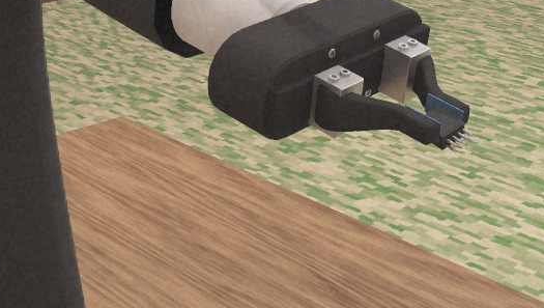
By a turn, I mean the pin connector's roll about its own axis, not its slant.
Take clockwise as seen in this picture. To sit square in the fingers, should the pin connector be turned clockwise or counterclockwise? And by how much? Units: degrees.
Clockwise, 14°

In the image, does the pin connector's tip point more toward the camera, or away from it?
Toward
